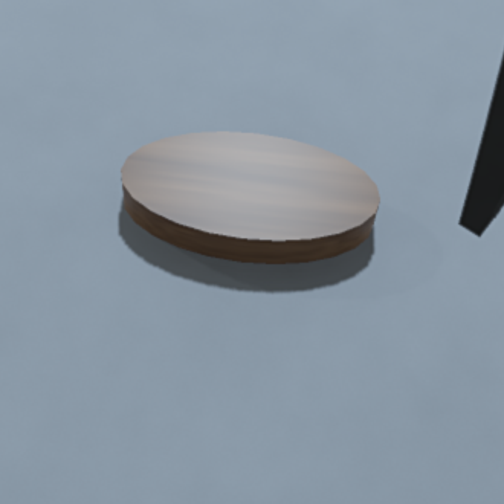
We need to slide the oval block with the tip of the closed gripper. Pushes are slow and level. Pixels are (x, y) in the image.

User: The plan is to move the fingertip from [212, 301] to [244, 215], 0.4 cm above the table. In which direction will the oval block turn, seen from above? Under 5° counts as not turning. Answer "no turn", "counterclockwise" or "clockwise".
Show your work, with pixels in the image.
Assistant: In the image, it goes mostly up.
The center of mass is at [249, 197]. Projected to the push's height, it's at [248, 204].
The push's line passes through the center of mass.
Pushing up, through the center of mass, slides it with almost no turn.
Answer: no turn
